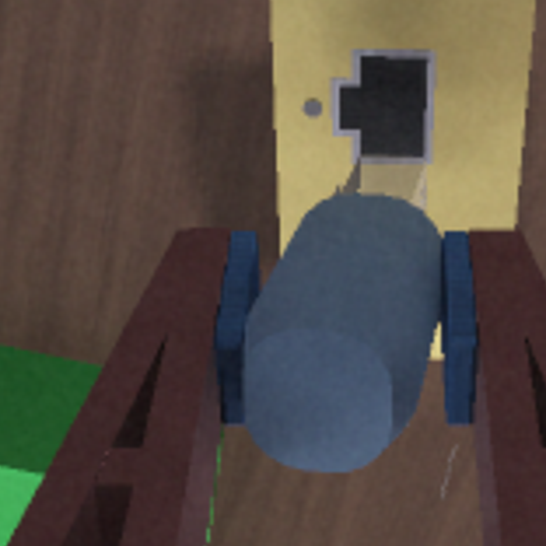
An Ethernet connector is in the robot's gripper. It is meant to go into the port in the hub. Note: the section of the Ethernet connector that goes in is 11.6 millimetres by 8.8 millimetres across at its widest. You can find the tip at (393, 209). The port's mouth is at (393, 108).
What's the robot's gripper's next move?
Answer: Tilt the Ethernet connector's back end 8° right and 12° away from the camera, pivoting on its tip. Move the Ethernet connector 5.0 mm toward the camera. Then push it straight in.

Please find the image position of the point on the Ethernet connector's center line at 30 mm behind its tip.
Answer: (340, 343)

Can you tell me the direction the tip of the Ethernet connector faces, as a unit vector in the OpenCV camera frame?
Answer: [0.14, -0.41, 0.90]

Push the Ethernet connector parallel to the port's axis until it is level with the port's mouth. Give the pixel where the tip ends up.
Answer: (392, 149)
